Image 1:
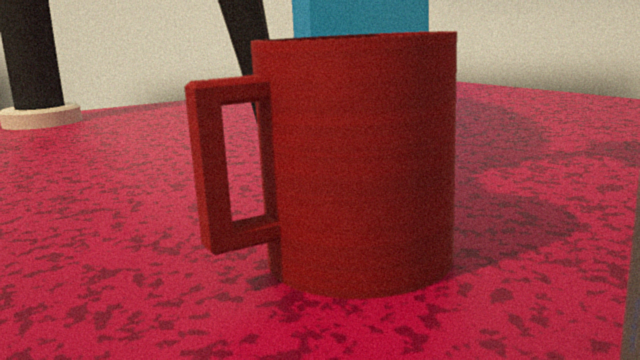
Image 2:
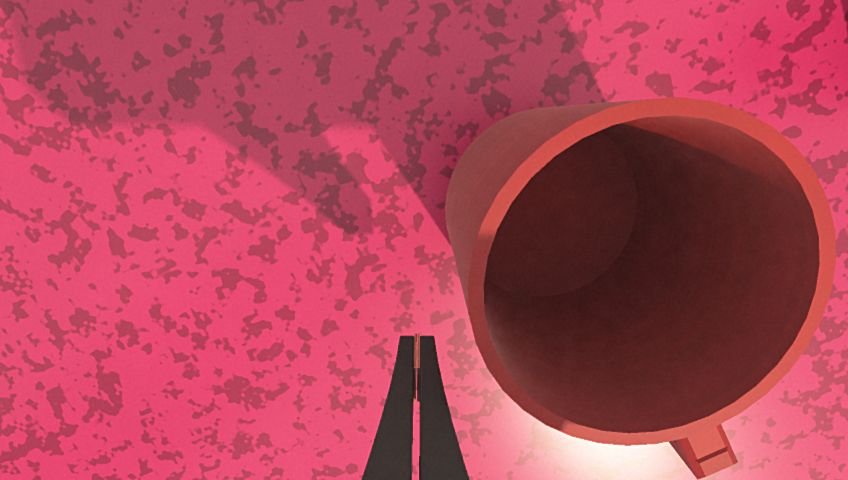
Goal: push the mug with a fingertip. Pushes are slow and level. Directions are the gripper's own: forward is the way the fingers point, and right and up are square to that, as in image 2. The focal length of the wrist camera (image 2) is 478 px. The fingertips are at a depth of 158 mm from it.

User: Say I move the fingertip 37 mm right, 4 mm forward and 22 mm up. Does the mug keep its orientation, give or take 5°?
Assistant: Yes

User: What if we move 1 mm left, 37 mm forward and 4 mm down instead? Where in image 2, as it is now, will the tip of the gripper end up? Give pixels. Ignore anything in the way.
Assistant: (415, 302)

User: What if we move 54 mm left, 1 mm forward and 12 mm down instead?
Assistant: (258, 375)

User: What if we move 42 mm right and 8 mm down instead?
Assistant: (540, 370)

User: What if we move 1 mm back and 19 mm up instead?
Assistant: (417, 302)
